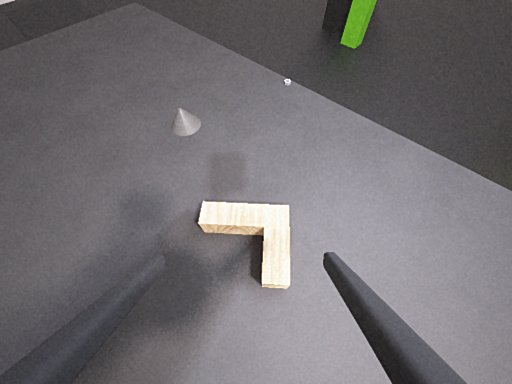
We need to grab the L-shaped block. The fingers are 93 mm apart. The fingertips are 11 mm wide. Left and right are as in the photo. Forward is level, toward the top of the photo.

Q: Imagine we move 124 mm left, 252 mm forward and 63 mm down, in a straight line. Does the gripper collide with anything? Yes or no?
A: No
